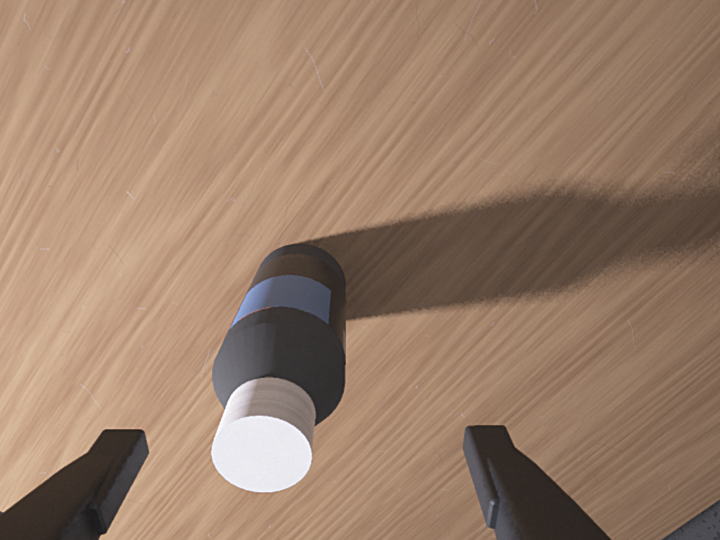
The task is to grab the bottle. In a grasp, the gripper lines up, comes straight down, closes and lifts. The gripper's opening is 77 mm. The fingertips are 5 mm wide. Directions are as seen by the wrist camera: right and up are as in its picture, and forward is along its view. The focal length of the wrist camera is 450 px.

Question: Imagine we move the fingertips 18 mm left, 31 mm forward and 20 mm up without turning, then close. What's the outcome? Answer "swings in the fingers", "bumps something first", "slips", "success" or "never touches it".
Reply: never touches it

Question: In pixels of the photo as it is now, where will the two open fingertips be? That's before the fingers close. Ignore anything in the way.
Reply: (137, 337) and (384, 336)

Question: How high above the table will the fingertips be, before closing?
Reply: 90 mm
